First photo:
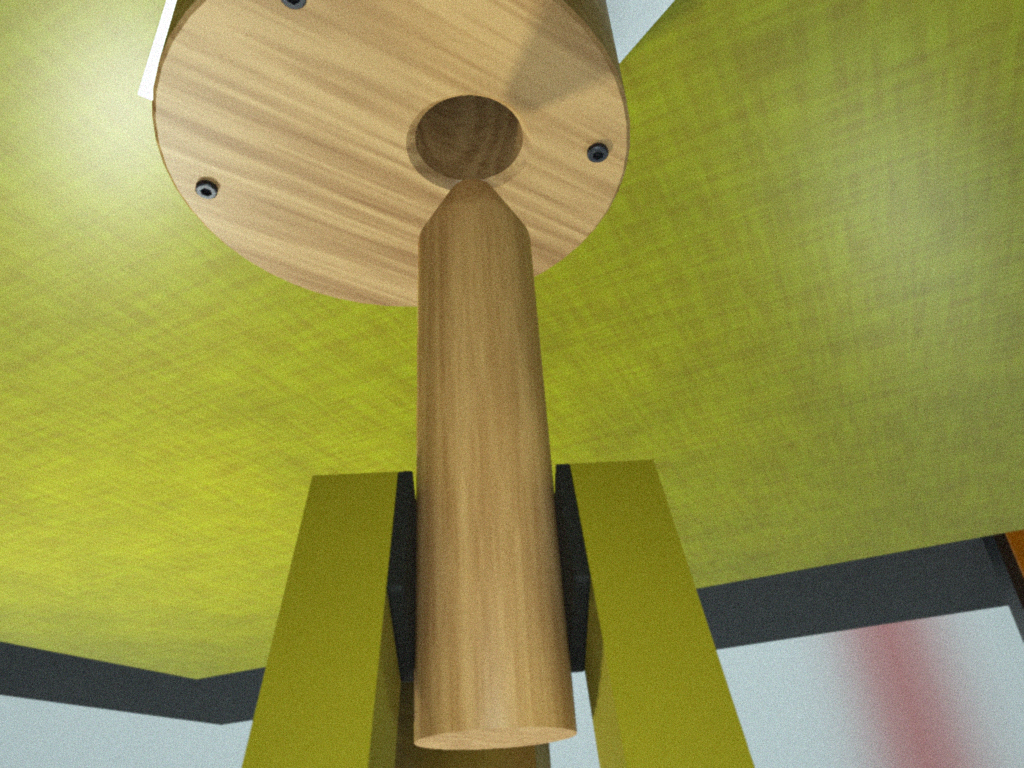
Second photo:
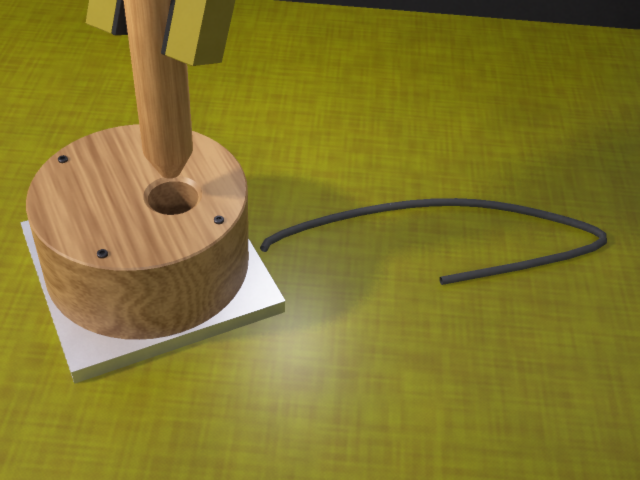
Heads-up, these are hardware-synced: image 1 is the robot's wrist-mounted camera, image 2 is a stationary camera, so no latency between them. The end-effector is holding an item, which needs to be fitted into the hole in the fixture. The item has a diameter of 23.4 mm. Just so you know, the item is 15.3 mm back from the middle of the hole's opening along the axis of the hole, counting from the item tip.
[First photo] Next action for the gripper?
It's lined up and straight, so slide it straight in.
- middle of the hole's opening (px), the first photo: (469, 146)
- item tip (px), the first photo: (472, 196)
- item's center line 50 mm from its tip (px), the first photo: (480, 393)
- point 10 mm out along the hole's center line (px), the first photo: (470, 177)
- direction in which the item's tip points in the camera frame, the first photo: [-0.06, -0.85, 0.53]
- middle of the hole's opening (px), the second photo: (172, 194)
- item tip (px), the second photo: (170, 171)
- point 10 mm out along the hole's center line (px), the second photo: (171, 179)
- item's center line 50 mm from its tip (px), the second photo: (161, 85)
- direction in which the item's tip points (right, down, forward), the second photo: [-0.05, 0.71, 0.70]
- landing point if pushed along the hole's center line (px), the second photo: (172, 195)
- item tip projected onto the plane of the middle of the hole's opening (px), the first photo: (470, 147)
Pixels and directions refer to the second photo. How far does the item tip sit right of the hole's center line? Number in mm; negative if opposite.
-0.1
